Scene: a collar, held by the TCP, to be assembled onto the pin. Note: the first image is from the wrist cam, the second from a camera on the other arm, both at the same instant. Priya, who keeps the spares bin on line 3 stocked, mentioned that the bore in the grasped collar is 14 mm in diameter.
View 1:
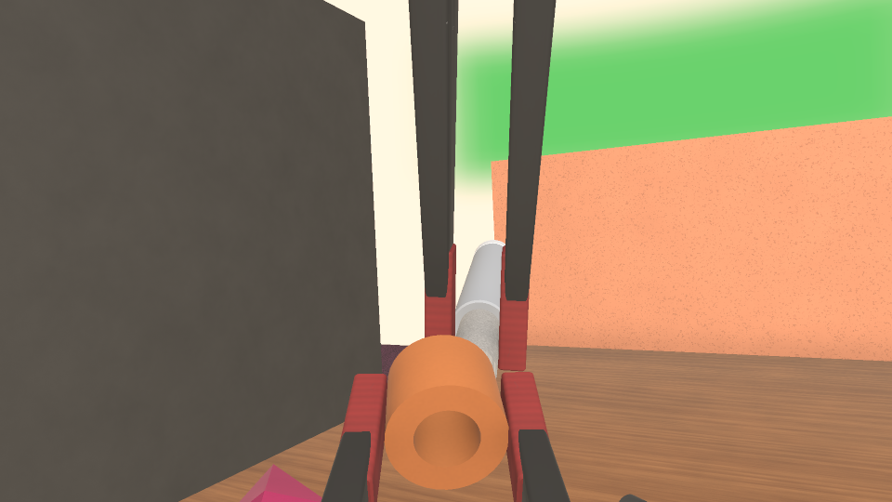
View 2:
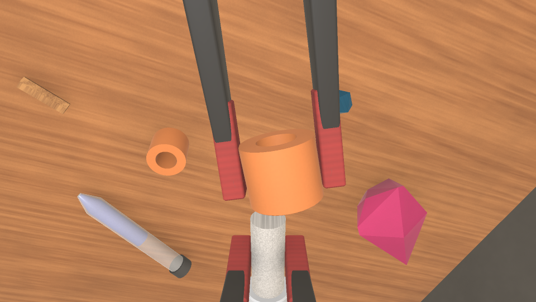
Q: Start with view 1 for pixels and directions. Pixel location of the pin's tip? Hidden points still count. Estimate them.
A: [471, 371]
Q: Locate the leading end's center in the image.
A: [441, 382]
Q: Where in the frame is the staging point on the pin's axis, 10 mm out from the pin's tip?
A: [468, 388]
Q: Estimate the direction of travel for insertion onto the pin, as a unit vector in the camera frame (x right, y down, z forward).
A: [0.12, -0.20, 0.97]
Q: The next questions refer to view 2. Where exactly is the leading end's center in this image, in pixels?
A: [287, 198]
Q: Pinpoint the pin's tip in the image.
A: [267, 218]
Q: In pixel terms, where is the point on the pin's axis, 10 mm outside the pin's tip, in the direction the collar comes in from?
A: [267, 194]
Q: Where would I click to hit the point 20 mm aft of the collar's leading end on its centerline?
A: [276, 144]
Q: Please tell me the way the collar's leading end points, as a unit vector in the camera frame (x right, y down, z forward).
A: [0.18, 0.94, 0.27]
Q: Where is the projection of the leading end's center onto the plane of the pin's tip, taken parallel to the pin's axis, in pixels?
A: [286, 218]
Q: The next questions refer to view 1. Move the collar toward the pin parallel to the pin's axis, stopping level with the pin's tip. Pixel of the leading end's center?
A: [445, 368]
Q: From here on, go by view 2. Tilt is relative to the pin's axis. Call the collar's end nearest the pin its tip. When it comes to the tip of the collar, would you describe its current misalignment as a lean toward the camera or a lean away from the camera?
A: Toward
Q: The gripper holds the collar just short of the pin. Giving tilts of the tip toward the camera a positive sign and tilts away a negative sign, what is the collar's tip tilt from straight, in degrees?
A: +8°
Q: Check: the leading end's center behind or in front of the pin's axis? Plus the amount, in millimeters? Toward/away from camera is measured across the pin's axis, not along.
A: in front, 0.2 mm
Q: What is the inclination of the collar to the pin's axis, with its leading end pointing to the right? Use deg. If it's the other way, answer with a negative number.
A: +11
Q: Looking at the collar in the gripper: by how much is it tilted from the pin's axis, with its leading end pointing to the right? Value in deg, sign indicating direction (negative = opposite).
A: +11
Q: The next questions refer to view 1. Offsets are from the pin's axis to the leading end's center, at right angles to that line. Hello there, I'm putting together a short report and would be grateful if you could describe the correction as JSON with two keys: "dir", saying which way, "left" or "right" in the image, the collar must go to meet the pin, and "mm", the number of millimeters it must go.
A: {"dir": "right", "mm": 6.6}
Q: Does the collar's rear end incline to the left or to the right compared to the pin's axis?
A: right
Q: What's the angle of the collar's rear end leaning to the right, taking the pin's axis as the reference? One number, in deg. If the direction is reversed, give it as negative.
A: +12
